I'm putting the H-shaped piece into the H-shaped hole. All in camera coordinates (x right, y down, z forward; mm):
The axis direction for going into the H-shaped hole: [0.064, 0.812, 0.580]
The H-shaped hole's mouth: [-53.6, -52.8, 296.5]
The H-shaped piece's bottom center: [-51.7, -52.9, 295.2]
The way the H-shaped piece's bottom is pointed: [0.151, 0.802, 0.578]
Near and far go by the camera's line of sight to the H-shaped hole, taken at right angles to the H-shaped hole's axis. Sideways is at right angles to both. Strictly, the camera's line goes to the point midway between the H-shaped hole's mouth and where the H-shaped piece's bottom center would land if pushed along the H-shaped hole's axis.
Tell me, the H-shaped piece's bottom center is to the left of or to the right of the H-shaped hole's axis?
Right
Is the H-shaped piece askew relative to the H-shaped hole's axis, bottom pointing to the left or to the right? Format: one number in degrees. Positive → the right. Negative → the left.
+5
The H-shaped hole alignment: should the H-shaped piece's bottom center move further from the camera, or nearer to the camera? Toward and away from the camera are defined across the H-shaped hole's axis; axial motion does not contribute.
Further
